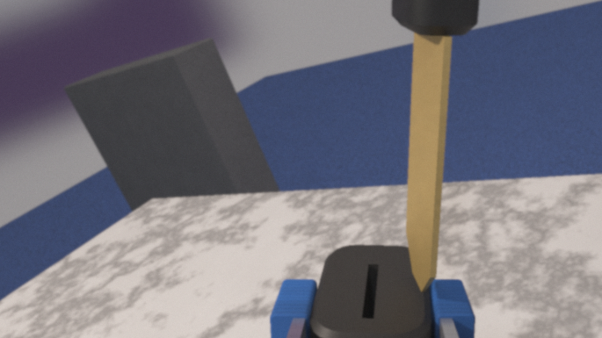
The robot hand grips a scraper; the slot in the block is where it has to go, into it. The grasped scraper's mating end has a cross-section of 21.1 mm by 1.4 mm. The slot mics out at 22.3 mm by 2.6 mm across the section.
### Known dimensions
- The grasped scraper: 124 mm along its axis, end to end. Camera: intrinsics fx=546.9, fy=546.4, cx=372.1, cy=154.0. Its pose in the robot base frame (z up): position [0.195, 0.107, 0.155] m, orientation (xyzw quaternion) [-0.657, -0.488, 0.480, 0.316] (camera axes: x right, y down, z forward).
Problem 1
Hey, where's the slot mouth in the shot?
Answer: (370, 289)
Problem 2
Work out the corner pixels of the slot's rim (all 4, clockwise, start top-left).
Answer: (368, 264), (378, 264), (373, 318), (361, 318)
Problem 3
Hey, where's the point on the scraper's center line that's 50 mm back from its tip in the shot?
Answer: (429, 71)
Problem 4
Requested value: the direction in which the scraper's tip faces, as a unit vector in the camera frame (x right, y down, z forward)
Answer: [-0.02, 0.94, 0.34]
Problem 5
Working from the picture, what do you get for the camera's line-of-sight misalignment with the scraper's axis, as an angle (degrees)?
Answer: 57 degrees
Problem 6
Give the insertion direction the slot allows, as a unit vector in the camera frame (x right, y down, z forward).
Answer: [0.01, 0.94, 0.34]
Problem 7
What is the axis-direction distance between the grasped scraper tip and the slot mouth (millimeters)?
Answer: 2.2 mm
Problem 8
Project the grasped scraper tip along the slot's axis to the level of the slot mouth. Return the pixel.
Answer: (418, 290)
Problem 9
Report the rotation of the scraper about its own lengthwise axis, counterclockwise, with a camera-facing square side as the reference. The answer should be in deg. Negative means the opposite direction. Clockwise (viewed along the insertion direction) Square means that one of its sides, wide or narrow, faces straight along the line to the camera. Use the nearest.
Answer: 17
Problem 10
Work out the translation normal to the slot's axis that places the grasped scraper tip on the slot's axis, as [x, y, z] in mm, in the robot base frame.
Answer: [-1.2, -10.5, 3.5]
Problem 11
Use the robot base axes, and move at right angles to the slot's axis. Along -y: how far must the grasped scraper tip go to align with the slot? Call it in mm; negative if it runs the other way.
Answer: 10.5
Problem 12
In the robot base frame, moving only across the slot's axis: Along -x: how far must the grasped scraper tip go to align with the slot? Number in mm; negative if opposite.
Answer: 1.2
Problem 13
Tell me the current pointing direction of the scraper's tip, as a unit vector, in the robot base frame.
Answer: [-0.01, -0.34, -0.94]
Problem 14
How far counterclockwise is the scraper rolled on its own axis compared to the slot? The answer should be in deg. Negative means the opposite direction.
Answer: 14
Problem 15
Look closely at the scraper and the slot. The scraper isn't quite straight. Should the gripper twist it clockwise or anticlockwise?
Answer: clockwise
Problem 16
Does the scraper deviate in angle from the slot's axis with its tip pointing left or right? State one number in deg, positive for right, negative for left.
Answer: -1
